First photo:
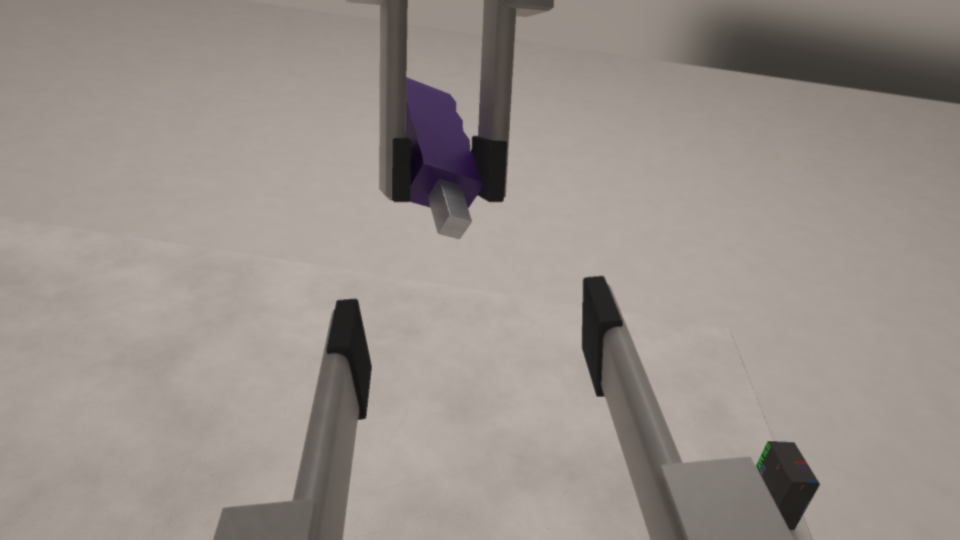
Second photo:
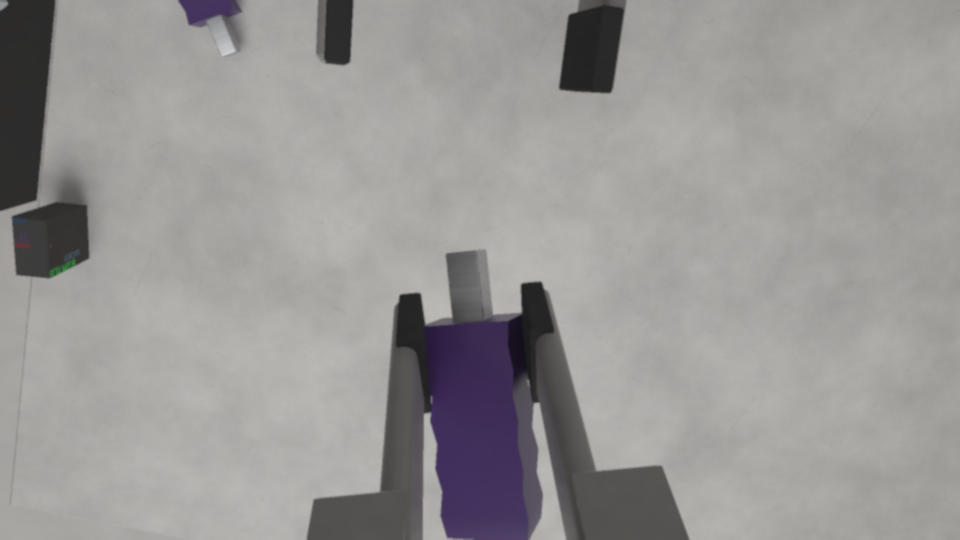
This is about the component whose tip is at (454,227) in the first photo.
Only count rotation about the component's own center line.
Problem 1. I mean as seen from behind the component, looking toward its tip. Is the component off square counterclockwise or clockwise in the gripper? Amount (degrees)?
20° counterclockwise
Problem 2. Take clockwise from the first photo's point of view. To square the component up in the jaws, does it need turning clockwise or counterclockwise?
Counterclockwise
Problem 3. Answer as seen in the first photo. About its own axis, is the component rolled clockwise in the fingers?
Yes
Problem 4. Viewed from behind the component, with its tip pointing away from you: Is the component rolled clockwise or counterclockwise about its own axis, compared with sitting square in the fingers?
Counterclockwise
